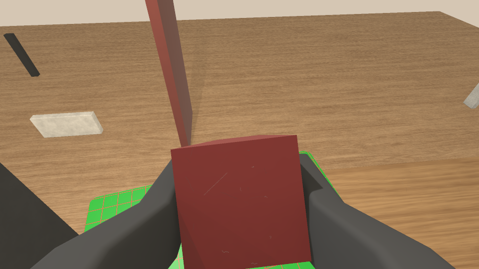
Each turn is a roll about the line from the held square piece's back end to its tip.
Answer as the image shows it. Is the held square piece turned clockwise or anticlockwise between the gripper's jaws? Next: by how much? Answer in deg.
Anticlockwise, 7 degrees
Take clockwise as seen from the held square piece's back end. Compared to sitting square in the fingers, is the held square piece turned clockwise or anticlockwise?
Anticlockwise
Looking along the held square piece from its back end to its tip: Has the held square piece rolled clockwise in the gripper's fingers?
No
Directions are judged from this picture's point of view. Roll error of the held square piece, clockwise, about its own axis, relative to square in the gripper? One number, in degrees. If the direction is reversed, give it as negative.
-7
